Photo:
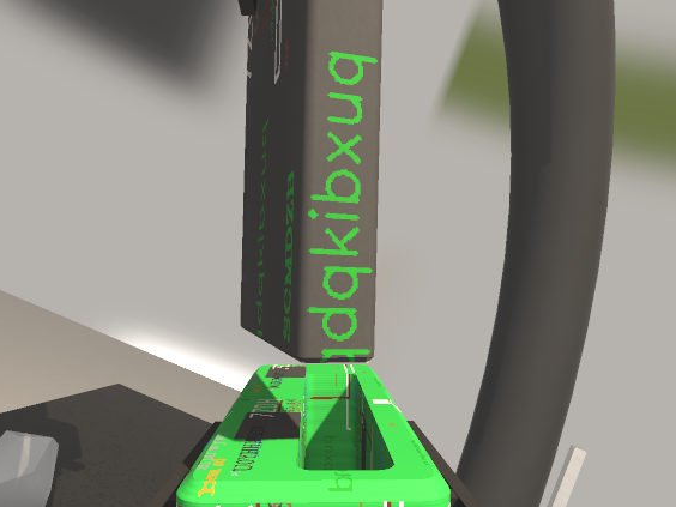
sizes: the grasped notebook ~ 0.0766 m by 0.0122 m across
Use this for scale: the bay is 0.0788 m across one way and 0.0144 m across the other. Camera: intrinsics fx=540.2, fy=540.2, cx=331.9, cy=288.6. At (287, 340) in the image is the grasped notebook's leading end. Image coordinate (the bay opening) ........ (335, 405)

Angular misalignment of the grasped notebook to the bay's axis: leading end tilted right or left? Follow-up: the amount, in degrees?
1 degree left
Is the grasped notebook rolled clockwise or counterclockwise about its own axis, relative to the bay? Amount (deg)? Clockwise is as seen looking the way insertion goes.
14 degrees counterclockwise
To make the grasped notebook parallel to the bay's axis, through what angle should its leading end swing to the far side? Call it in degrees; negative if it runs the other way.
1
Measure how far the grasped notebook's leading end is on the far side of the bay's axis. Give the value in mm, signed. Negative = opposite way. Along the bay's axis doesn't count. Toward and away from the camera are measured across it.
0.6
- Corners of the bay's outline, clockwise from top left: (305, 373), (355, 373), (397, 470), (295, 470)
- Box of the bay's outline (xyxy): [295, 373, 397, 470]
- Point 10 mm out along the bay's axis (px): (336, 359)
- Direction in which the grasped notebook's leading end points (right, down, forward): [-0.03, 1.00, -0.01]
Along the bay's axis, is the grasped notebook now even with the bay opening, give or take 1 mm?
No
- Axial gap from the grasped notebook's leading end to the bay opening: 14.0 mm
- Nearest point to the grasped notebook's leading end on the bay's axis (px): (336, 340)
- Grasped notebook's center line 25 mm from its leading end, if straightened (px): (287, 223)
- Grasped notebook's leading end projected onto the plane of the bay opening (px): (287, 405)
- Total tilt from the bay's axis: 2 degrees
